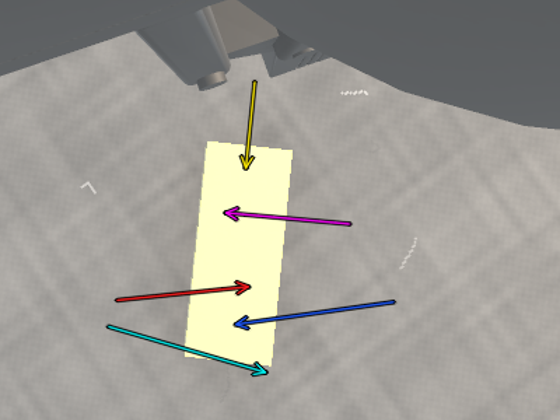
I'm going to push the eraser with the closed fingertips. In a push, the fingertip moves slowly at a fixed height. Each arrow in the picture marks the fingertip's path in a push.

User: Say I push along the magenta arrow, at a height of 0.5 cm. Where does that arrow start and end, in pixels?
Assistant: From [349, 224] to [225, 212]

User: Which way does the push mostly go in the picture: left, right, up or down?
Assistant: left

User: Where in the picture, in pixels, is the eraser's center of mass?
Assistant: [237, 252]

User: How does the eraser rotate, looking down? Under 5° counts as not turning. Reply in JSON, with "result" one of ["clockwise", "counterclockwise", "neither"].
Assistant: {"result": "counterclockwise"}
